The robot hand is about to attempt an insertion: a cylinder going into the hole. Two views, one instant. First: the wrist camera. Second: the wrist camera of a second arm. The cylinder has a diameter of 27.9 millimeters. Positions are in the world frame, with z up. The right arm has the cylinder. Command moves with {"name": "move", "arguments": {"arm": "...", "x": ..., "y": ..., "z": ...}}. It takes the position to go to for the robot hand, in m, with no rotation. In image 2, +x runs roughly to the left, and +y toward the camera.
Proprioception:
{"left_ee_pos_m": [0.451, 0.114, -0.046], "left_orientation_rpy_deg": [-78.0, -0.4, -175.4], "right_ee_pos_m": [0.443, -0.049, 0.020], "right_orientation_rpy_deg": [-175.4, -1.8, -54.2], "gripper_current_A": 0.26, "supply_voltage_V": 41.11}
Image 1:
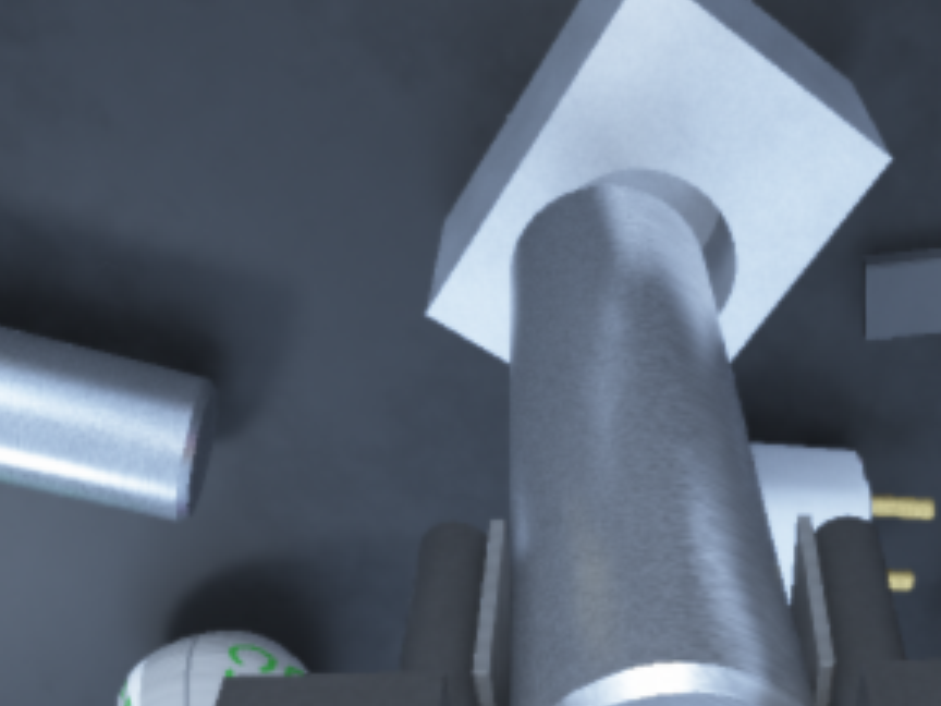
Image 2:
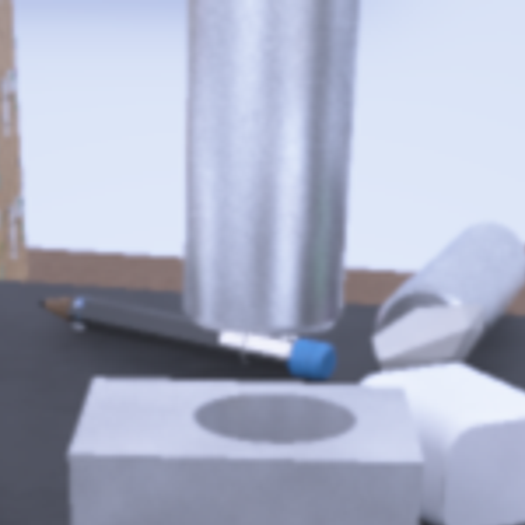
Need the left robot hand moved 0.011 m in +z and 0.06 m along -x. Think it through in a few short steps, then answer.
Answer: Now at [0.451, 0.114, -0.046]
Move by [-0.060, 0.000, 0.011]
x: 0.451 - 0.060 = 0.391
y: 0.114 + 0.000 = 0.114
z: -0.046 + 0.011 = -0.035
=> {"name": "move", "arguments": {"arm": "left", "x": 0.391, "y": 0.114, "z": -0.035}}
